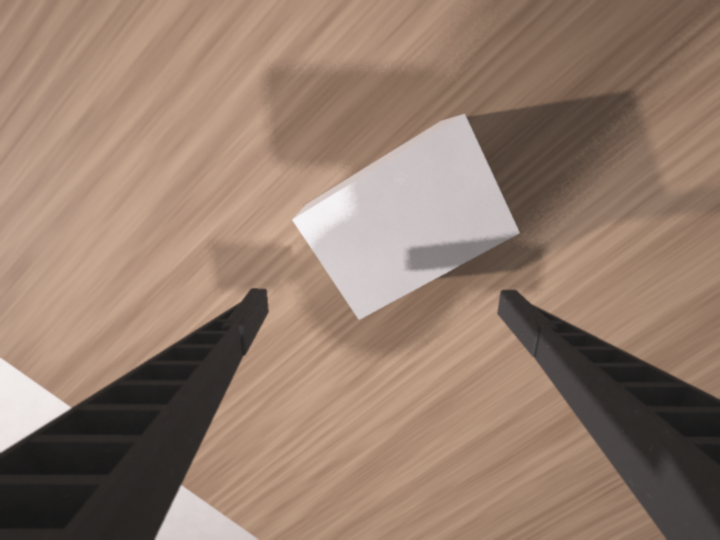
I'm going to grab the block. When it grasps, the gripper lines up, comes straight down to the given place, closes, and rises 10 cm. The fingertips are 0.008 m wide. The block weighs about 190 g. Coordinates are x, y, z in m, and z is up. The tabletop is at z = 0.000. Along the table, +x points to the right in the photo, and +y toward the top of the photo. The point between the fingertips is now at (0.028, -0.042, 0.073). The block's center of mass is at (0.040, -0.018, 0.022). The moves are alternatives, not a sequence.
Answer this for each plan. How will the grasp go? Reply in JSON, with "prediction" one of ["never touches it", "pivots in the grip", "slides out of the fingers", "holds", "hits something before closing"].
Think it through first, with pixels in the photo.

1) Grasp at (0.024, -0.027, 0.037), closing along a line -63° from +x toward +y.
Open fingertips: (324, 151) and (408, 318)
Their height above the table: 0.037 m
Way in: clear.
The fingers overlap it by 0.006 m from their tips.
Width at the pads: 0.057 m
Once gripped, the pads press on it head-on.
Weight: about 190 g
Center of mass: (401, 217), 0.018 m horizontally from the middle of where it's gripped
The pads can hold that.
Answer: {"prediction": "holds"}

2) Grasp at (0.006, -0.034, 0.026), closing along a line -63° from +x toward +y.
Open fingertips: (289, 167) and (372, 321)
Their height above the table: 0.026 m
Way in: clear.
The fingers overlap it by 0.018 m from their tips.
Width at the pads: 0.056 m
Once gripped, the pads press on it head-on.
Weight: about 190 g
Center of mass: (401, 217), 0.039 m horizontally from the middle of where it's gripped
The pads can hold that.
Answer: {"prediction": "holds"}

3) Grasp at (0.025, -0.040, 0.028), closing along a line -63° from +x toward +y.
Open fingertips: (329, 180) and (407, 331)
Their height above the table: 0.028 m
Way in: clear.
The fingers overlap it by 0.016 m from their tips.
Width at the pads: 0.058 m
Once gripped, the pads press on it about 10° from head-on.
Weight: about 190 g
Center of mass: (401, 217), 0.023 m horizontally from the middle of where it's gripped
The pads can hold that.
Answer: {"prediction": "holds"}
